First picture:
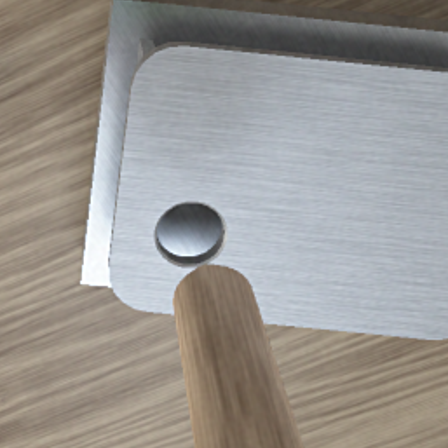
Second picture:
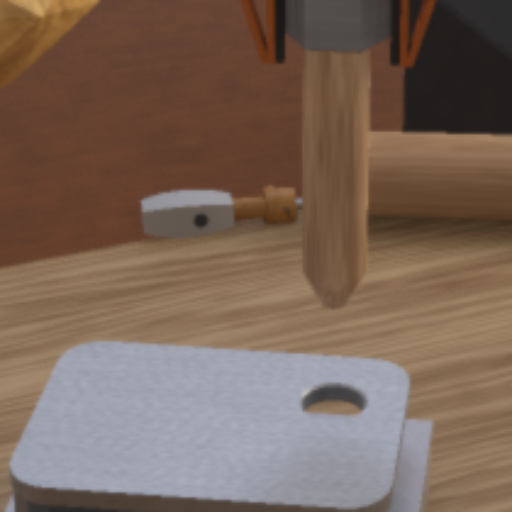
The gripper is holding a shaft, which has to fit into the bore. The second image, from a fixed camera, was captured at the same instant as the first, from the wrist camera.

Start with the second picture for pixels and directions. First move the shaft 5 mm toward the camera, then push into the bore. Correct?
Not yet. That move goes the wrong way. Move the shaft 5 mm away from the camera. Then push it straight in.

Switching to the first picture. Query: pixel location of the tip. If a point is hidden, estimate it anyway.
[207, 277]

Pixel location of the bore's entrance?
[190, 235]

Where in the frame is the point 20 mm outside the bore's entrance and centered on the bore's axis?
[200, 275]

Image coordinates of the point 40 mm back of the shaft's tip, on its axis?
[238, 407]

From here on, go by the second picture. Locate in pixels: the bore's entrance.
[333, 401]

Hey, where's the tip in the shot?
[333, 303]

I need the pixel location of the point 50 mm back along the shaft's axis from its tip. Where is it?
[336, 101]

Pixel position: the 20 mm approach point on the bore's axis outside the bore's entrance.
[333, 328]

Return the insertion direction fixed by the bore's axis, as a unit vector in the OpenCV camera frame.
[-0.03, 0.90, 0.44]

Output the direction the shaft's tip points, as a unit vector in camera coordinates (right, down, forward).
[-0.04, 0.91, 0.41]

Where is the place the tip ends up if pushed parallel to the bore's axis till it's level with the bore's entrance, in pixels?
[332, 411]

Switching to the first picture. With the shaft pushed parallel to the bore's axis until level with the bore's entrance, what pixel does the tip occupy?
[191, 216]

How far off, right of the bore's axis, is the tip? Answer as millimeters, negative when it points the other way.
+1

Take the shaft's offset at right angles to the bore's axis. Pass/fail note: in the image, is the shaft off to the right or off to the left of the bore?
Off to the right
